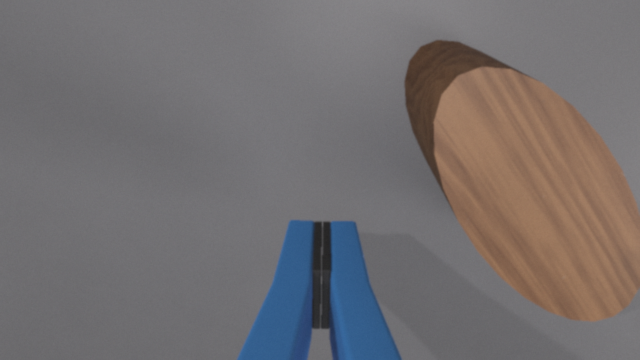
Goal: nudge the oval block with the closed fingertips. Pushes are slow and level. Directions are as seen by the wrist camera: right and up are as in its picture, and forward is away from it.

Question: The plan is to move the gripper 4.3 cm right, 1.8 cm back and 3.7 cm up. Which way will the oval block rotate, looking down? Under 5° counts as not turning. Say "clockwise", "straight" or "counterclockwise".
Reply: clockwise

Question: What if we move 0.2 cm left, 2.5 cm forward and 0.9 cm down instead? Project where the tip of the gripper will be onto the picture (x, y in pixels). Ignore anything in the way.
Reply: (317, 262)

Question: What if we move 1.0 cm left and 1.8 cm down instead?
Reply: (290, 306)

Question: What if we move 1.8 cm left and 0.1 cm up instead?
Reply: (264, 244)
